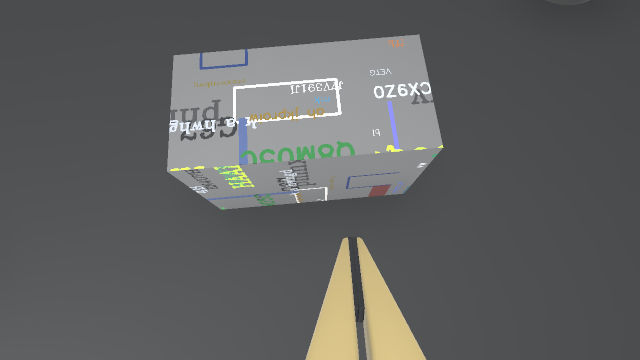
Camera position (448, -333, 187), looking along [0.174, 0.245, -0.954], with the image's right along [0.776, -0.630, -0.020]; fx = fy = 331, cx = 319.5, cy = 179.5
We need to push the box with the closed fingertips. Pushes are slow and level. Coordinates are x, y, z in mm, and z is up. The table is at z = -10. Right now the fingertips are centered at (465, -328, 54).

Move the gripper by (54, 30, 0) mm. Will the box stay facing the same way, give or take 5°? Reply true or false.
false
